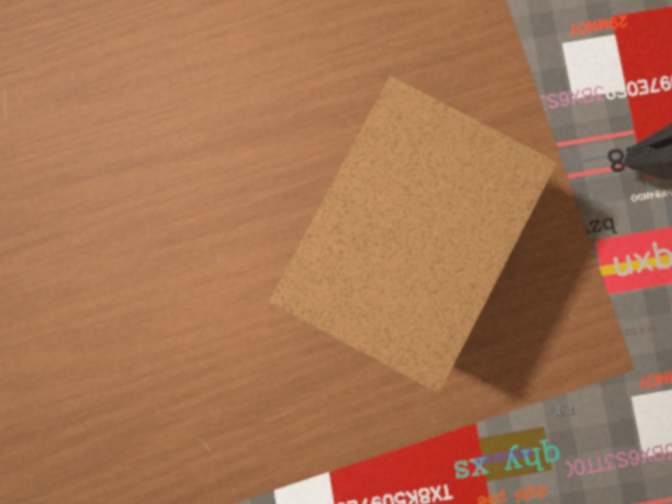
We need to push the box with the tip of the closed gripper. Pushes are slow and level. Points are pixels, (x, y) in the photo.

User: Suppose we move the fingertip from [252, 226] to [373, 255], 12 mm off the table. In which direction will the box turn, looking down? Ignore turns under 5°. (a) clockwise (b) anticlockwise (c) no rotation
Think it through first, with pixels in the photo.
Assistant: In the photo, it goes mostly right.
The center of mass is at [409, 231].
The push's line passes below the center of mass.
Pushing right, below the center of mass, turns it counterclockwise.
Answer: b
